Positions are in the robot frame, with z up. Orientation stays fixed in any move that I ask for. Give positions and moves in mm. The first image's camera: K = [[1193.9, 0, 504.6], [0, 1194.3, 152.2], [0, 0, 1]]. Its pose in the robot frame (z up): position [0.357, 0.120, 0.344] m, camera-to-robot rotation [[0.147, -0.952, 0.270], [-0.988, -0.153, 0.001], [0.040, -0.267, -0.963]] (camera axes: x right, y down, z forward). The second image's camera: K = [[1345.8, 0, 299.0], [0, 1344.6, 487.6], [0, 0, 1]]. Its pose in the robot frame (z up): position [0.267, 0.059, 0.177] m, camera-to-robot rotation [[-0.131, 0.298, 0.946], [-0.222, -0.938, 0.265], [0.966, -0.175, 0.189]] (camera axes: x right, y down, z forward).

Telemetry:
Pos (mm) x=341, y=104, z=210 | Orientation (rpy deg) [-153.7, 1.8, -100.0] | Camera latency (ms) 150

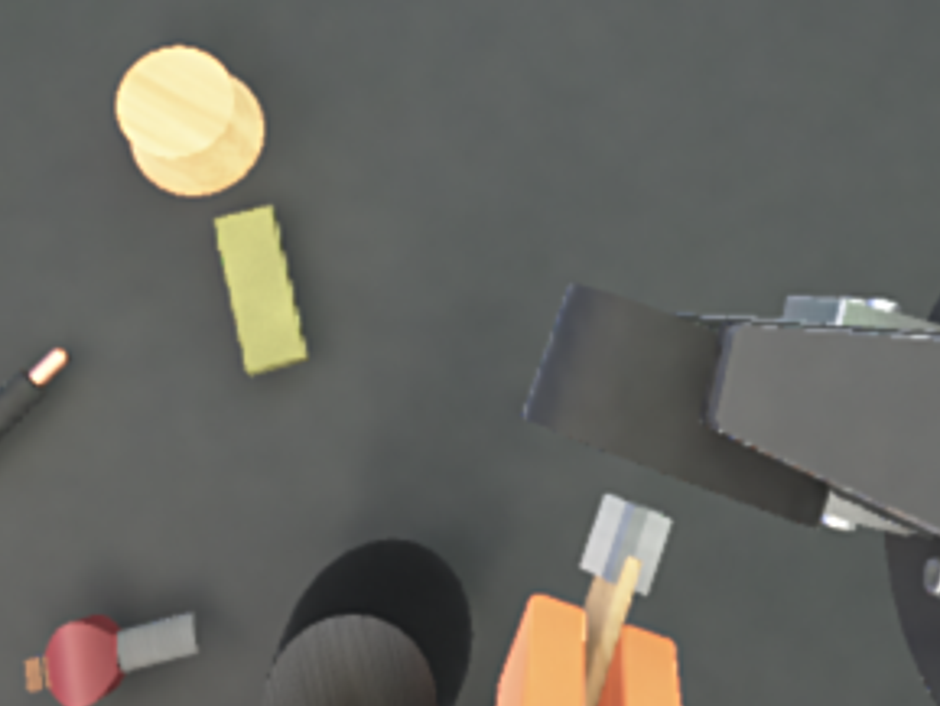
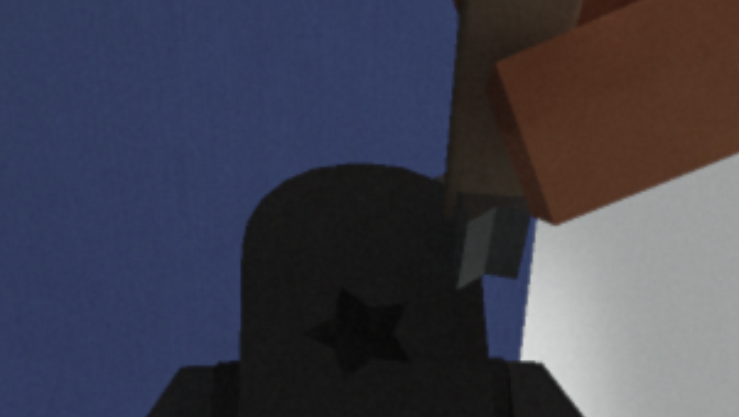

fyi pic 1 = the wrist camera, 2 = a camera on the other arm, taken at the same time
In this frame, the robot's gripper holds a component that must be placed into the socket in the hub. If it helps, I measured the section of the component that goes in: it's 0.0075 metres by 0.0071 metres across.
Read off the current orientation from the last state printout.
[-153.7, 1.8, -100.0]

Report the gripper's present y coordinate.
104

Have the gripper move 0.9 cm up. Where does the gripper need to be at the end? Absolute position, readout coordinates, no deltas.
x=341, y=104, z=219
